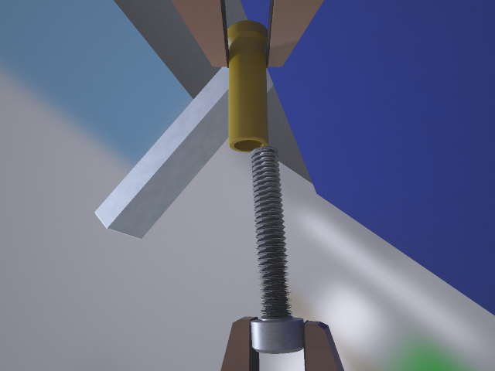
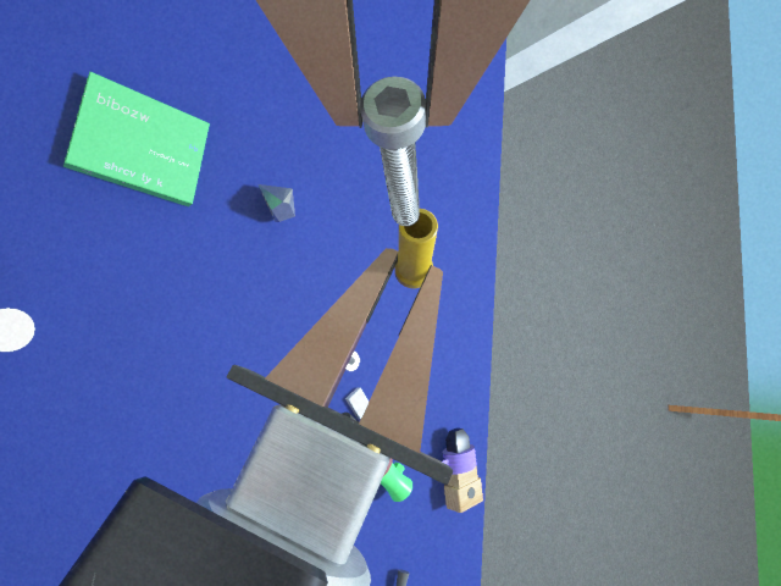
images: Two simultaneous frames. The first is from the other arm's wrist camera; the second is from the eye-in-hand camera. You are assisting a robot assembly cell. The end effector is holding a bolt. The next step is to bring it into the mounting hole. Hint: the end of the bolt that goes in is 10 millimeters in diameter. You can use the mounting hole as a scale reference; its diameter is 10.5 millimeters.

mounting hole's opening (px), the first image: (248, 145)
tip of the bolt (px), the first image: (264, 151)
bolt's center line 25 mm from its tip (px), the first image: (269, 220)
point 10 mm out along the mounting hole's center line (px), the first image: (248, 172)
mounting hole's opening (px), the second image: (418, 225)
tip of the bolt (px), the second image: (405, 214)
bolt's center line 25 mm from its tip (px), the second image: (401, 180)
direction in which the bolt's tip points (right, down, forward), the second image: [0.08, 0.25, 0.96]
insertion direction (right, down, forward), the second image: [0.01, 0.32, 0.95]
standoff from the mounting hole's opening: 2 mm
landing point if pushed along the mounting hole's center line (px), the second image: (405, 216)
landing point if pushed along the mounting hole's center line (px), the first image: (264, 147)

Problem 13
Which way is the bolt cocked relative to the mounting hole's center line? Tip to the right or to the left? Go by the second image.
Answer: right

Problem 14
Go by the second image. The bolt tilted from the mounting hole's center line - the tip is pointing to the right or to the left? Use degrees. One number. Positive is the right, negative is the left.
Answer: 4

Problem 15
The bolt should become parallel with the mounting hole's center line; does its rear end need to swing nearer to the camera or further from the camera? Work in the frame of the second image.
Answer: further

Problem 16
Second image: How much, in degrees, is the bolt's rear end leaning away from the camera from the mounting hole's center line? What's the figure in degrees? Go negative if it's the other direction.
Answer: -4

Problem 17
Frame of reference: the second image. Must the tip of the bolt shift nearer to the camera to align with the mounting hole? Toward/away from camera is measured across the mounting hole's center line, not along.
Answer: yes

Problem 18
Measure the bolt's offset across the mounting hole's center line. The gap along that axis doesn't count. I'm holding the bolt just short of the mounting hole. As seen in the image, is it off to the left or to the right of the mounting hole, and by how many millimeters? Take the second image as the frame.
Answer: To the left, 5 mm

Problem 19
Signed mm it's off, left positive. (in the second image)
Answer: 5 mm

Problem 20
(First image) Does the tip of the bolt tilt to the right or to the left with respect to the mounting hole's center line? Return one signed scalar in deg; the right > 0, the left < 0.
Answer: -2

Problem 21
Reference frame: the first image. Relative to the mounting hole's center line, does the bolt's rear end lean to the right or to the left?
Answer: right

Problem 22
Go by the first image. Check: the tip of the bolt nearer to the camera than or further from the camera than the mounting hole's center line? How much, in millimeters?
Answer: 2 mm further

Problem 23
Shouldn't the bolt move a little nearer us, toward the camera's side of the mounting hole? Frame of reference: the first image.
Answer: Yes

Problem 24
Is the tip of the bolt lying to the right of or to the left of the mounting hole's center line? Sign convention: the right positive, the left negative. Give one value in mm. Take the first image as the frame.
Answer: 6

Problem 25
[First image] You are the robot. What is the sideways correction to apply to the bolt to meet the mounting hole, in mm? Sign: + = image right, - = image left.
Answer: -6 mm
